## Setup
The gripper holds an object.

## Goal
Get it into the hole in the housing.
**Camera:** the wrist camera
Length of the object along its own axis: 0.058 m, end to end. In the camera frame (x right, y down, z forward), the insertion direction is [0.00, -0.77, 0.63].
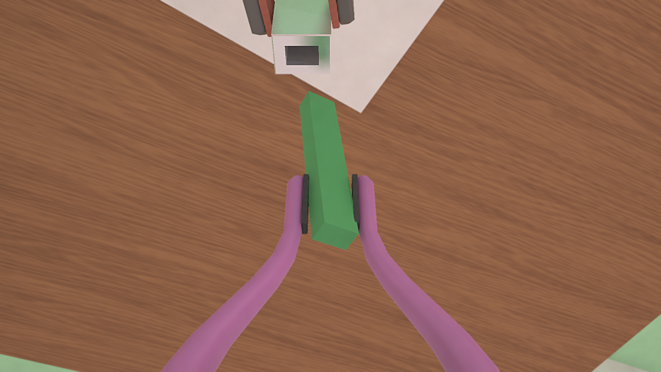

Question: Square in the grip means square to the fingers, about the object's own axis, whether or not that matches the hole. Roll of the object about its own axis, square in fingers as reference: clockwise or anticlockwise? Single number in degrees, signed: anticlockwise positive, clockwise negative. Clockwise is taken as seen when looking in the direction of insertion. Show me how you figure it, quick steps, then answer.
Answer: Across its tip, its midline runs from (304, 98) to (329, 109)
Square in the fingers, that would run from (302, 104) to (331, 103)
So it's rolled about 30° clockwise
=> -30

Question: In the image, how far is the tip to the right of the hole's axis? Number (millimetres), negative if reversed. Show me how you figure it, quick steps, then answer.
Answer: Tip at (316, 104), hole at (302, 55)
Gap along the axis ≈ 11.8 mm
Pushed straight in, it lands at (317, 79)
Its miss has a component of 16.3 px to the right
Scale that way ≈ 3.12 px/mm
Offset = 16.3 / 3.12 = 5.2 mm
=> 5.2

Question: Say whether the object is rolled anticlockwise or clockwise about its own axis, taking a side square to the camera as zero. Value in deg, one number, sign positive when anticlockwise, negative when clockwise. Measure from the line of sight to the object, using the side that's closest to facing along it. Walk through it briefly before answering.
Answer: Across its tip, its midline runs from (304, 98) to (329, 109)
Square to the camera, that would run from (302, 106) to (331, 102)
So it's rolled about 35° clockwise
=> -35

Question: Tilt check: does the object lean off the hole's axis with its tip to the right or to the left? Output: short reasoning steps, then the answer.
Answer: Tip at (316, 104)
50 mm back along its center line: (332, 213)
If it were straight, that would be at (313, 236)
The difference has a component of 16.6 px to the right
At about 4.01 px/mm, that's 16.6 / 4.01 = 4.1 mm
Its back end leans asin(4.1 / 50) = 5° that way, so its tip points to the left
=> Left

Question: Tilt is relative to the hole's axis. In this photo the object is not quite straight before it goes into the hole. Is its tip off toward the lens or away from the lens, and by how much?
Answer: Away from the lens, 10°

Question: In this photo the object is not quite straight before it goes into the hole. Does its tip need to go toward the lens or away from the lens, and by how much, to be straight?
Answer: Toward the lens, 10°

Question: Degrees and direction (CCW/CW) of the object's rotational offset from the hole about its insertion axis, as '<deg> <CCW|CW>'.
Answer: 30 CW

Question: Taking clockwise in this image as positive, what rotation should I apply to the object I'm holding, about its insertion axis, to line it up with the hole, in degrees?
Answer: -30°

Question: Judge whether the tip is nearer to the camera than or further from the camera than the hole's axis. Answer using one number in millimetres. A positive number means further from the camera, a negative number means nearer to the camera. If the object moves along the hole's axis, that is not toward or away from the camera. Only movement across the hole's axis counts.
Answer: 9.3

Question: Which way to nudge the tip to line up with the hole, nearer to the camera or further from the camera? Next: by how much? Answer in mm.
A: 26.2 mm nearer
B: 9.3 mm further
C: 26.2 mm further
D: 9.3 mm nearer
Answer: D

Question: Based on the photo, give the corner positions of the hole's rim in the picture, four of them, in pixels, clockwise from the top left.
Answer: (284, 45), (318, 45), (318, 65), (286, 65)

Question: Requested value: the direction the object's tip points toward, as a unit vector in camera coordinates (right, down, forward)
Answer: [-0.09, -0.65, 0.76]

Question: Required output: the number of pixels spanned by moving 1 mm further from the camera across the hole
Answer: 2.6

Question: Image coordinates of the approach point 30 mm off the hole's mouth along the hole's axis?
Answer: (298, 122)
